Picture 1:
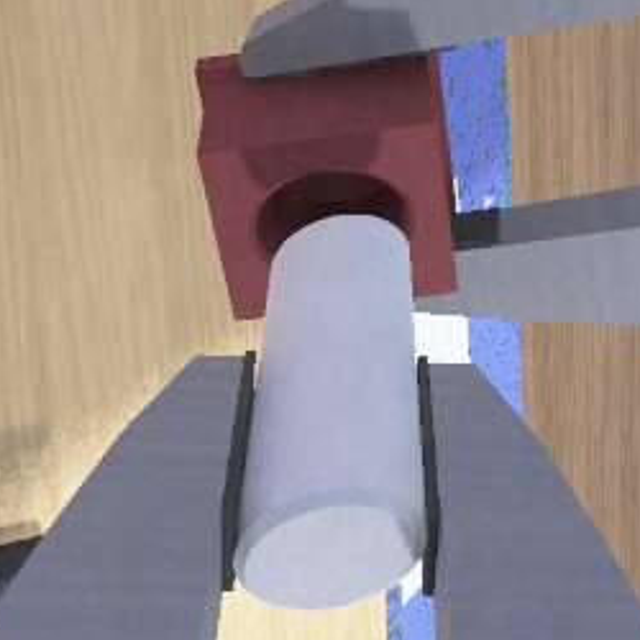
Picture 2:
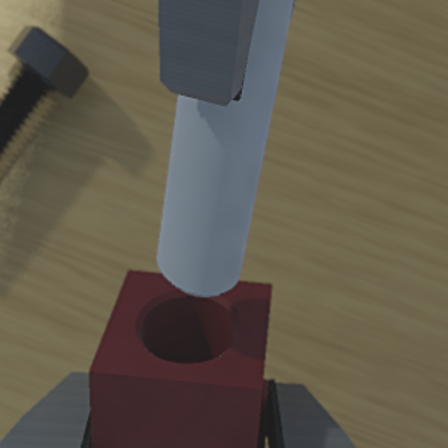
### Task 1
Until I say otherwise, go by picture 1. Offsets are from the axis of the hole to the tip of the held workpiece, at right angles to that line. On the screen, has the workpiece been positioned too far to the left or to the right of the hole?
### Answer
It has been positioned too far to the right.
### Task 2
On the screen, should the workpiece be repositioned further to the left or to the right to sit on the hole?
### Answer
It should be repositioned further to the left.
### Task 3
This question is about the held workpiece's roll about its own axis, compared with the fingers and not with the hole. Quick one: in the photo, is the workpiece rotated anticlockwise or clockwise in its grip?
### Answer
It's rotated anticlockwise in its grip.
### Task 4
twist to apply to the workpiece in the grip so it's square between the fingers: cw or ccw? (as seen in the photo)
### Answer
cw
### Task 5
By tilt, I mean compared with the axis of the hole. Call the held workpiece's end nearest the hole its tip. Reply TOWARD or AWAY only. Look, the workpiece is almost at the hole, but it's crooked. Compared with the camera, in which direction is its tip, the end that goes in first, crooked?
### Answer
AWAY
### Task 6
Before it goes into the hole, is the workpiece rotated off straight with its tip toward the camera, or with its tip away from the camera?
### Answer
It's rotated with its tip away from the camera.
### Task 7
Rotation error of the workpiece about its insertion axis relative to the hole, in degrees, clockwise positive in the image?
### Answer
-12
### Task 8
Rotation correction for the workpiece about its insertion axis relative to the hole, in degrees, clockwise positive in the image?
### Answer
+12
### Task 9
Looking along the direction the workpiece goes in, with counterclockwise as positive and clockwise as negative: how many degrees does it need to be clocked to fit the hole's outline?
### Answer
-12°
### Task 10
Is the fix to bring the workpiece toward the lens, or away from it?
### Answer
Away from the lens, 1 mm.
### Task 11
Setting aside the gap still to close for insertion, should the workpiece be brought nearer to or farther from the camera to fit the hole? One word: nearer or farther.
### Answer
farther
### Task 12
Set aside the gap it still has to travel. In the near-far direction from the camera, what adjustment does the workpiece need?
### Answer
Move it farther from the camera.
